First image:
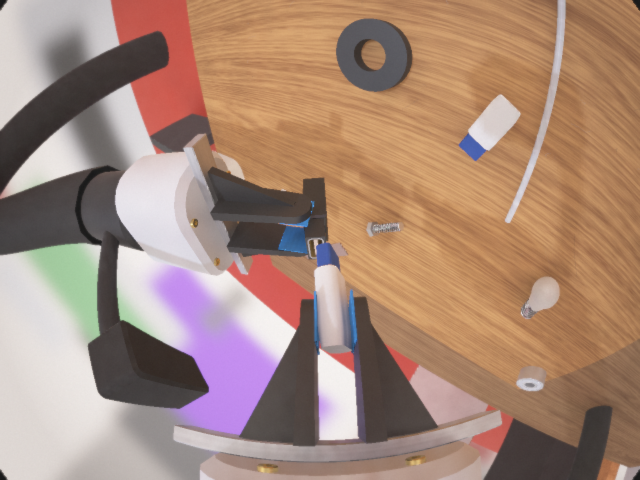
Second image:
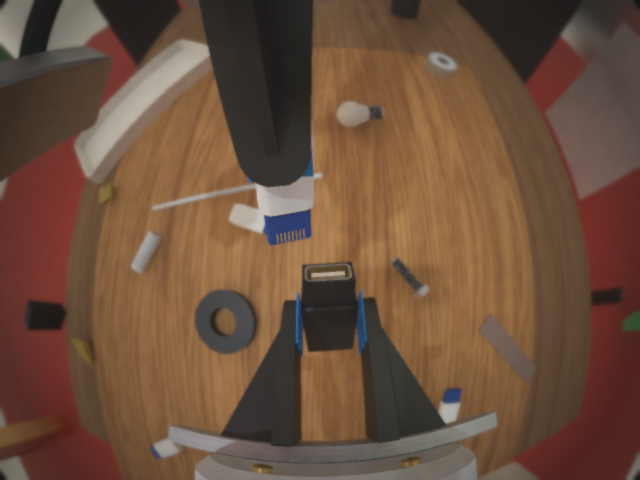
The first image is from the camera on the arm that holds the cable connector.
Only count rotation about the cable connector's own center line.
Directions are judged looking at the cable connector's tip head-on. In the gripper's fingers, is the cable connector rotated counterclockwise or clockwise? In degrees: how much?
18.1° clockwise

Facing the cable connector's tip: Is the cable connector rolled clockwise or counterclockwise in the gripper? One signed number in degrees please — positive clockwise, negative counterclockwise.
18.1

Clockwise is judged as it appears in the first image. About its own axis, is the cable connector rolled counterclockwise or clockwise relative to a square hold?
counterclockwise

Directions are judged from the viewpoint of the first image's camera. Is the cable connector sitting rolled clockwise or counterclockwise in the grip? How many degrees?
18.1° counterclockwise
